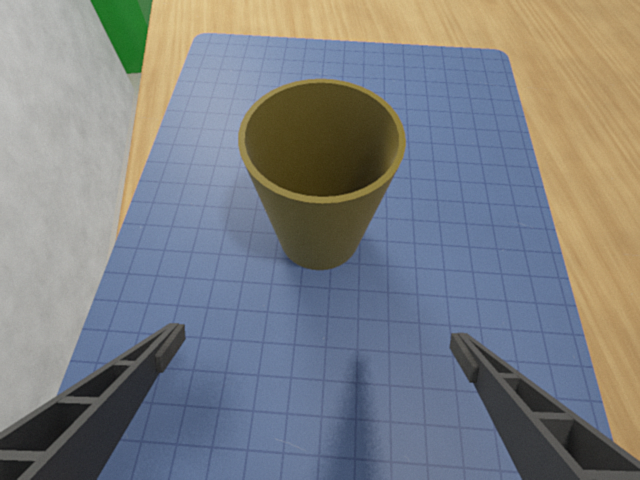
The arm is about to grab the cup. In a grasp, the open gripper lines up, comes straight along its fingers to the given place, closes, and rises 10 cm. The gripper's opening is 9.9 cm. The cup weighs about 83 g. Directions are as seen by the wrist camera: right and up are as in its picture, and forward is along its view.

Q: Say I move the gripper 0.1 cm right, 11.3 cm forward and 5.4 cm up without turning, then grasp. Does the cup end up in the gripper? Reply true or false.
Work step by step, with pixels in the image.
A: Open fingertips: (246, 210) and (392, 215)
Their height above the table: 3.4 cm
Way in: clear.
The fingers overlap it by 5.4 cm from their tips.
Width at the pads: 6.9 cm
Once gripped, the pads press on it about 10° from head-on.
Weight: about 83 g
Center of mass: (320, 196)
The pads can hold that.
Answer: true
